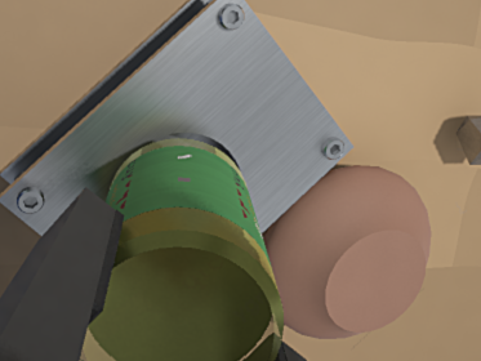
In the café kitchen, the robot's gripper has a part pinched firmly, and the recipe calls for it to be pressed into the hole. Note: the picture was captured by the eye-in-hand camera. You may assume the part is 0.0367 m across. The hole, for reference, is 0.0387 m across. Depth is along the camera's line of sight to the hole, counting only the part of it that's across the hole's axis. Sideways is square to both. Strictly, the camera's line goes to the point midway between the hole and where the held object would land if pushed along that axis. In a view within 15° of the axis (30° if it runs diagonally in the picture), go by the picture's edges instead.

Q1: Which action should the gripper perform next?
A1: Swing the part's back end 13° right and 10° away from the camera, pivoting on its leading end. Move the part 2.2 mm away from the camera. Then slide it straight in.
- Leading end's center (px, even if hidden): (178, 202)
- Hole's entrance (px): (177, 199)
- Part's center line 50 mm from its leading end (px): (177, 322)
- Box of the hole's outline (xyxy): [107, 133, 243, 261]
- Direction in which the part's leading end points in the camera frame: [-0.01, -0.25, 0.97]
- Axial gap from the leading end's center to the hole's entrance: 5.2 mm
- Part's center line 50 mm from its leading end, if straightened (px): (256, 324)
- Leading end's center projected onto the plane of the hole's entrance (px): (173, 193)
